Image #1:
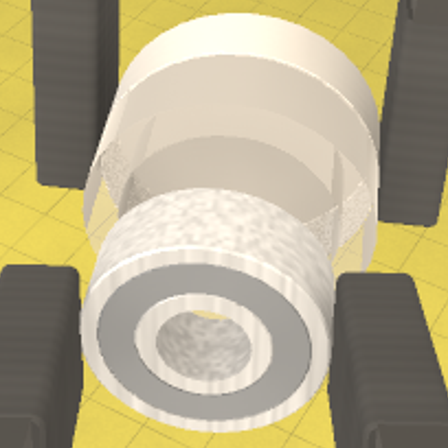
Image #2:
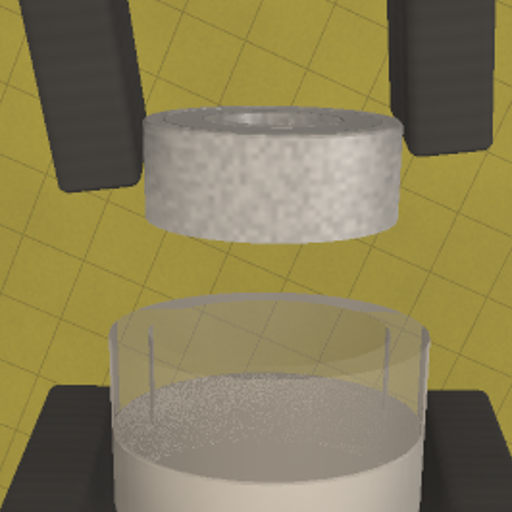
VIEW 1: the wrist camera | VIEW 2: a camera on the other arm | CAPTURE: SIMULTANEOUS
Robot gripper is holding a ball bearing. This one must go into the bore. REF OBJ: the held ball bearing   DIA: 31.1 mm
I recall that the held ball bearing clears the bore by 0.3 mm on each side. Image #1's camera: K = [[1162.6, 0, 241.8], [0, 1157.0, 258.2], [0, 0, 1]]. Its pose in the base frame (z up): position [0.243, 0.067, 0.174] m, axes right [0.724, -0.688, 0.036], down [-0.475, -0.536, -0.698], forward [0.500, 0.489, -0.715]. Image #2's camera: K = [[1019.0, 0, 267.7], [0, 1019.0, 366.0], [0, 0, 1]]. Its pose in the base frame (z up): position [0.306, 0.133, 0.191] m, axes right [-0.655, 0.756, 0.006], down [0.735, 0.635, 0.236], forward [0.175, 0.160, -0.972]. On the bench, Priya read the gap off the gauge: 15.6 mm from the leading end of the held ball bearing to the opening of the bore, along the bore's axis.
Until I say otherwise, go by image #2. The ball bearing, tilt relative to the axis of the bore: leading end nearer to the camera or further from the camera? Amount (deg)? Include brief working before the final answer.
If it were straight, the ball bearing would be seen about 81° from end-on
It's seen about 78° from end-on
Its tail end leans 81 - 78 = 3° nearer to the camera, so its leading end points further from the camera
Answer: Further, 3°

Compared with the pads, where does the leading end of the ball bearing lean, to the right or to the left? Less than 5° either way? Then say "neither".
Left

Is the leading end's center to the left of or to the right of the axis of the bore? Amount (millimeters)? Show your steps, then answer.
Leading end at x=271, y=214, bore at x=269, y=329
Gap along the axis ≈ 15.6 mm
Pushed straight in, it lands at x=269, y=335
Its miss has a component of 0.5 px to the right
Scale that way ≈ 7.69 px/mm
Offset = 0.5 / 7.69 = 0.1 mm
Answer: Right, 0.1 mm

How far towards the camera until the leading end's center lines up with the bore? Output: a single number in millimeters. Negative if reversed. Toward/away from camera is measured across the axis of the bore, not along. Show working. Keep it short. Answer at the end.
Image #2: leading end at x=271, y=214, bore at x=269, y=329
Image #1: leading end at x=215, y=285, bore at x=228, y=227
Let g be the gap along the axis, d the offset away from image #2's camera, and s the offset to the right in image #2
s ≈ 0.1 mm
In image #2 it looks 14.2 mm out along the axis: 0.96 g + 0.27 d = 14.2
In image #1 it looks 7.8 mm out along the axis: 0.65 g + 0.76 d + 0.07 s = 7.8
Solving: g = 15.7 mm, d = -3.2 mm
Answer: -3.2
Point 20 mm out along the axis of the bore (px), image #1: x=210, y=326
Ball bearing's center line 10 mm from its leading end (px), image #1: x=205, y=337
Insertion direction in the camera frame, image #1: [0.10, -0.66, 0.75]
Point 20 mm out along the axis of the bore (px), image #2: x=271, y=175
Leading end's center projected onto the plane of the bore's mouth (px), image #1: x=229, y=210

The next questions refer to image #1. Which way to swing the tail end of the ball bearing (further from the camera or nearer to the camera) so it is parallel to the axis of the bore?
Further

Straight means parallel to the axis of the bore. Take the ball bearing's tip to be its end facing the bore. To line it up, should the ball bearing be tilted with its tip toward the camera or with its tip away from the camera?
Tilt it 2° with its tip toward the camera.
